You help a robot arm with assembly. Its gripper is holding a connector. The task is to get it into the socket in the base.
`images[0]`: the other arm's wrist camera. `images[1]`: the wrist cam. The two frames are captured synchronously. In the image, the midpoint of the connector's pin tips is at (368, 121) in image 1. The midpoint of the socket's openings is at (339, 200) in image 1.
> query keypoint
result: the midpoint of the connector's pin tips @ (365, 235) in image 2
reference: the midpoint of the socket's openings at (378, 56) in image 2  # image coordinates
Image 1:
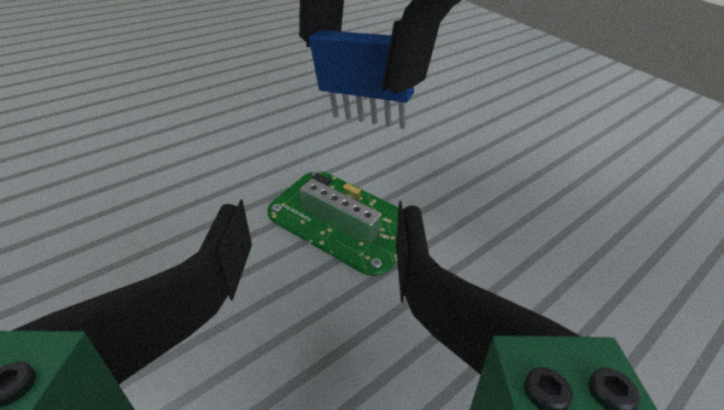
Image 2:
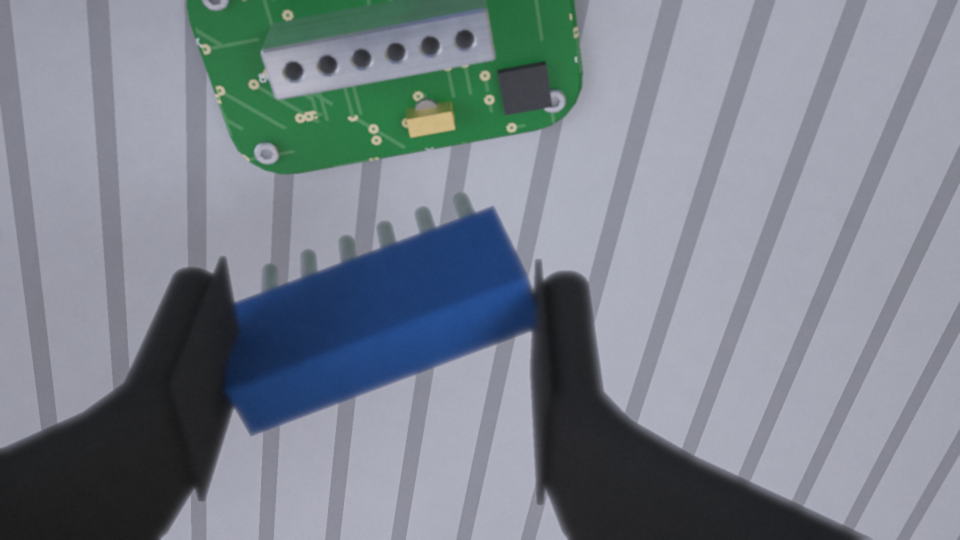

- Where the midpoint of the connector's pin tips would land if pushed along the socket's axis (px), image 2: (376, 129)
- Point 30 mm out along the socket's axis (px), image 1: (341, 135)
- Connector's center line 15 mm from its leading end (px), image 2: (375, 292)
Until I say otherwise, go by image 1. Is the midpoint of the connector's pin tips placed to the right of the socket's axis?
Yes
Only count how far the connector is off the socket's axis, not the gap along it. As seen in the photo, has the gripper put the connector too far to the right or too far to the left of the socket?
It has put it too far to the right.
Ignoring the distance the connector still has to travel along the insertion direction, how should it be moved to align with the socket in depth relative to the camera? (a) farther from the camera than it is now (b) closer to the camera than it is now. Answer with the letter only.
b
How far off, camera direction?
8.0 mm too far from the camera.
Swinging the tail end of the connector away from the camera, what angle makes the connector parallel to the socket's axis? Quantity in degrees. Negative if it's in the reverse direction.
-1
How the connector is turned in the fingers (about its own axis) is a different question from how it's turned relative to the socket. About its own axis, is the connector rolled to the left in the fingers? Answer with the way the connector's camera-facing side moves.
No
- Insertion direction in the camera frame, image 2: [-0.05, -0.55, 0.83]
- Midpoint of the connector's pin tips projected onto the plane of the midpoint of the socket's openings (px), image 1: (362, 187)
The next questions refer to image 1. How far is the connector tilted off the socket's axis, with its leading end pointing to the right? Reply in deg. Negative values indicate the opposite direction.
10
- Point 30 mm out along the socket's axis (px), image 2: (368, 147)
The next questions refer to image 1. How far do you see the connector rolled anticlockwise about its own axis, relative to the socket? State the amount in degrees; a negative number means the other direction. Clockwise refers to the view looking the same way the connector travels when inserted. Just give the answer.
7
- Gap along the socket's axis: 30.7 mm
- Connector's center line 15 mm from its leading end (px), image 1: (363, 80)
